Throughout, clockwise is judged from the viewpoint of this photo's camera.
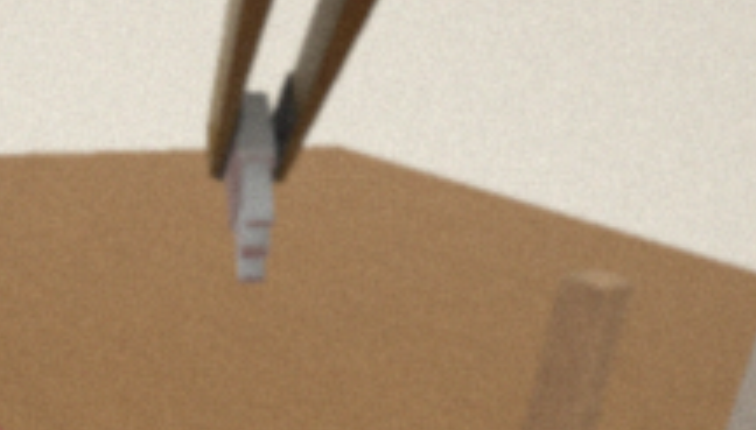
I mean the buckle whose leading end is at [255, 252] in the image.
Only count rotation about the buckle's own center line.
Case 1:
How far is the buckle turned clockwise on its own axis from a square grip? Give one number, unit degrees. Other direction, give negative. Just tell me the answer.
-8
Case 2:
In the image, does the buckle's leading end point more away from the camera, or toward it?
toward
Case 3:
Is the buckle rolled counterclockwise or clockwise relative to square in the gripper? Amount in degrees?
8 degrees counterclockwise
